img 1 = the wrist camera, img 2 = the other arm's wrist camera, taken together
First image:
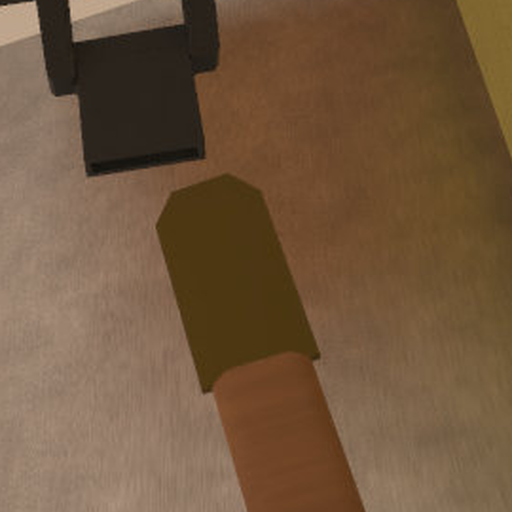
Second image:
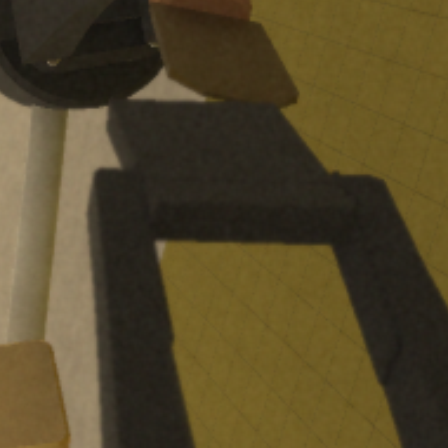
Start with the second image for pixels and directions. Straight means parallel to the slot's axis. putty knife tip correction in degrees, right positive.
6
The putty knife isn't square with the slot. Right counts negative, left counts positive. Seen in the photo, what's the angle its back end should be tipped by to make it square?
6°
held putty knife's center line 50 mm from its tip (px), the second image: (204, 16)
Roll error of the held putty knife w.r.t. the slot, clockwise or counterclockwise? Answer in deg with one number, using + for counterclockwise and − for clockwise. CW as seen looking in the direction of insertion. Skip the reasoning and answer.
+8
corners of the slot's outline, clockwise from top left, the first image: (90, 163), (198, 146), (199, 156), (92, 173)
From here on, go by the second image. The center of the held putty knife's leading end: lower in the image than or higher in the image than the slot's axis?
lower
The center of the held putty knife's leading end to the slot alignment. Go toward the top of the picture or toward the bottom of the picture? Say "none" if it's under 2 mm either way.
none
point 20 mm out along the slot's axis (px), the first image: (153, 228)
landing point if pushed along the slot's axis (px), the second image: (256, 124)
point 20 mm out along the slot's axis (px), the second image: (165, 74)
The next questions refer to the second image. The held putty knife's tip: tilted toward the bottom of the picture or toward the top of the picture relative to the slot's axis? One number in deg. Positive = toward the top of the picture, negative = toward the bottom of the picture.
0
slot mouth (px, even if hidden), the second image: (189, 116)
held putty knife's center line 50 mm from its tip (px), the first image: (259, 372)
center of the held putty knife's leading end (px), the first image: (199, 184)
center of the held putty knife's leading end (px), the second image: (239, 101)
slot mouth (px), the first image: (144, 160)
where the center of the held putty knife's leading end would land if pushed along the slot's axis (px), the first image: (193, 148)
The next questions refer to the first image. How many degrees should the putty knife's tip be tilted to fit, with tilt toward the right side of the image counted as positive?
6°
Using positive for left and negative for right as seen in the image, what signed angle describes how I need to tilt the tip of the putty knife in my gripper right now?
-6°
